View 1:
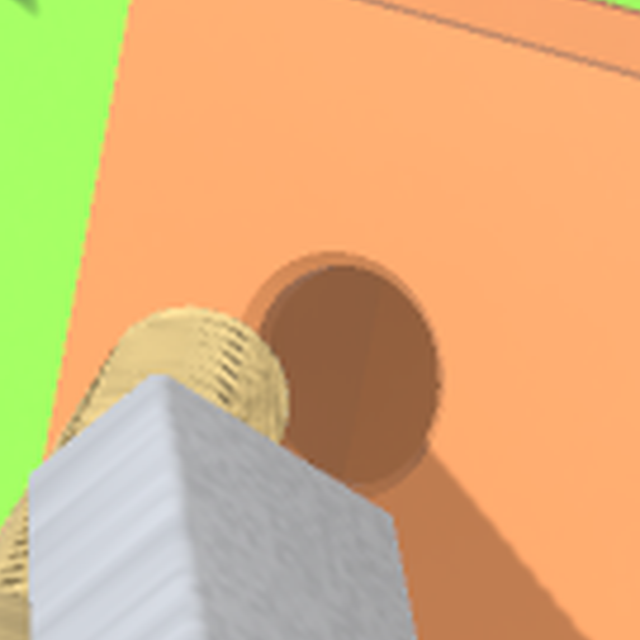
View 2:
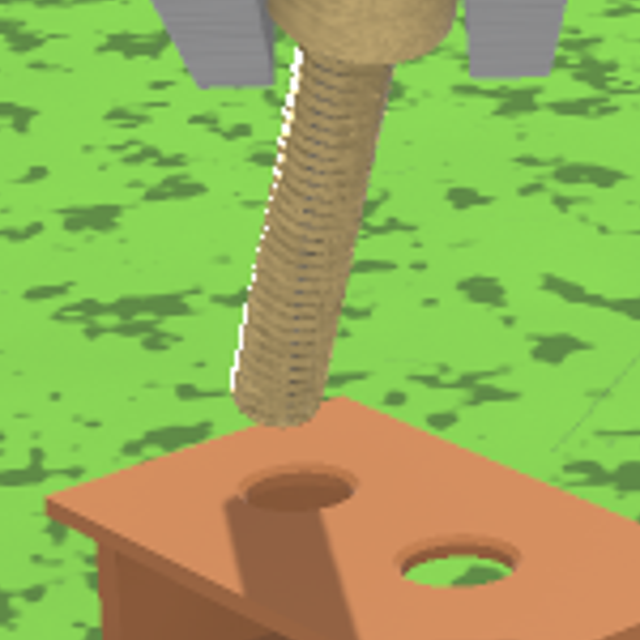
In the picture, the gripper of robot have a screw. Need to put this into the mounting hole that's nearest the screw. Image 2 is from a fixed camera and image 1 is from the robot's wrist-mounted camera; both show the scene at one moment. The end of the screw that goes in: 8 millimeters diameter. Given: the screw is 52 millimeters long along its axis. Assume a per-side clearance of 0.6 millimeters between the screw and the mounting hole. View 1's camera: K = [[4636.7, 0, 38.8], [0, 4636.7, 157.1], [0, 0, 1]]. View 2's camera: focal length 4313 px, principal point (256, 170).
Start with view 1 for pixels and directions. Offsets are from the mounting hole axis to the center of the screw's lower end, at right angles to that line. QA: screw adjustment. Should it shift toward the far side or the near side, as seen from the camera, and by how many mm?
Near side, 1.7 mm

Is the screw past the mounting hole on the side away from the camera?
Yes

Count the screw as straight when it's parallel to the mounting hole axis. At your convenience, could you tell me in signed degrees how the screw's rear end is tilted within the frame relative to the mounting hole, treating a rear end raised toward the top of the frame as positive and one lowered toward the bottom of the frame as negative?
-15.4°

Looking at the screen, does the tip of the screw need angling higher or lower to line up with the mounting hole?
Lower

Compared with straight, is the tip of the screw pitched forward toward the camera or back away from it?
The tip is pitched back away from the camera.

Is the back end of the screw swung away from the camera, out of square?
No
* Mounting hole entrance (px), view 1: (336, 376)
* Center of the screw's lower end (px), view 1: (196, 397)
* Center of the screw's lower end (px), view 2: (275, 396)
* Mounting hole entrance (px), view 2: (298, 486)
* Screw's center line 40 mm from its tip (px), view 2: (348, 44)
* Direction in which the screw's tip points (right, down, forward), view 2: [-0.14, 0.72, 0.68]
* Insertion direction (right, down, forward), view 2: [0.05, 0.95, 0.32]
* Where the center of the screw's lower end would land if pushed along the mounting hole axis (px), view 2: (280, 483)
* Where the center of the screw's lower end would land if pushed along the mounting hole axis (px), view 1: (302, 381)

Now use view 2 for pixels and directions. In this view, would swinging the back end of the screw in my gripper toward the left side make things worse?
No

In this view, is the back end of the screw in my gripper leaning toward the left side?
No

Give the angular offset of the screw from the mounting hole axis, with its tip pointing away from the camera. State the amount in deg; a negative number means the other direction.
25.0

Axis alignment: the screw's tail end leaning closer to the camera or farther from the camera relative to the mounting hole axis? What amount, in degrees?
Closer, 25.0 degrees
